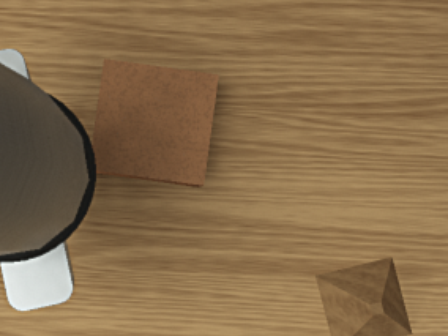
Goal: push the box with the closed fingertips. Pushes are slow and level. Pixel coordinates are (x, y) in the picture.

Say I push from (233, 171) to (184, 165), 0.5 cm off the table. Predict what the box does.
It slides, and turns clockwise by about 5° (seen from above).
